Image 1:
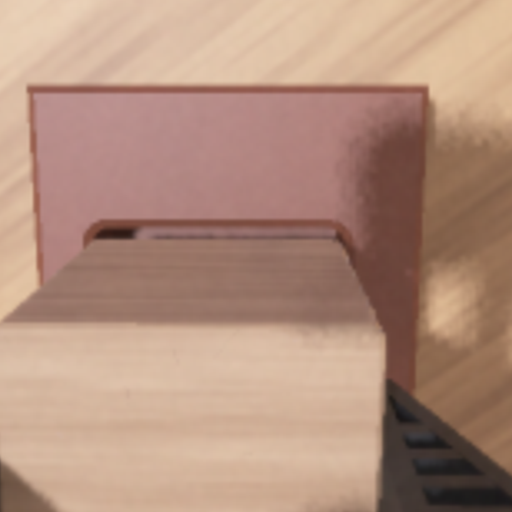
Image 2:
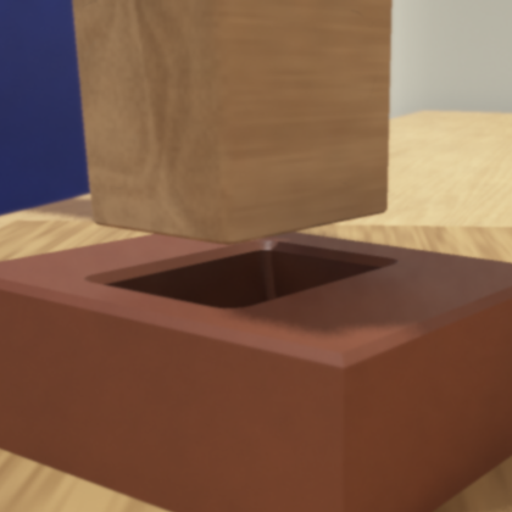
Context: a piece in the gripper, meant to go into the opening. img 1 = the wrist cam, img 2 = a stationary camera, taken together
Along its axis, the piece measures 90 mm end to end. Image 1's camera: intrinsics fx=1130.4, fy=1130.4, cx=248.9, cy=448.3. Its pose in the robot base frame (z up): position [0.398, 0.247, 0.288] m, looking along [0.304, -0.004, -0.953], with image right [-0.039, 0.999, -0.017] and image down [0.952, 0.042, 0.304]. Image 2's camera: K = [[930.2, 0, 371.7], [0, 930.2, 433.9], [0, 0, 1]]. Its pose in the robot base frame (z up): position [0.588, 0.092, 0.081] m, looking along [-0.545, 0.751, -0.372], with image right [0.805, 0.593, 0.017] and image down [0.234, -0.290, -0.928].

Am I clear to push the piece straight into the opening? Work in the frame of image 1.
Yes. It's lined up and straight, so slide it straight in.
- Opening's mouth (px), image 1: (218, 318)
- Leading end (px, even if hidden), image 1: (216, 328)
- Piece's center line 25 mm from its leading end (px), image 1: (210, 354)
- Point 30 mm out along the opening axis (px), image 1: (212, 348)
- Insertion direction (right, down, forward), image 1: [0.02, -0.30, 0.95]
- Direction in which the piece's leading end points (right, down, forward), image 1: [0.02, -0.30, 0.95]
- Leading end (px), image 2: (248, 217)
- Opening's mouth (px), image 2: (249, 269)
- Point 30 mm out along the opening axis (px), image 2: (245, 124)
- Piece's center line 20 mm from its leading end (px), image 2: (245, 119)
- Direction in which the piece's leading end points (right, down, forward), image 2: [-0.02, 0.93, 0.37]
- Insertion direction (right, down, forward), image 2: [-0.02, 0.93, 0.37]
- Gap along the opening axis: 11.0 mm
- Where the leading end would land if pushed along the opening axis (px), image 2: (249, 269)
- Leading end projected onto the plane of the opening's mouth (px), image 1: (218, 318)
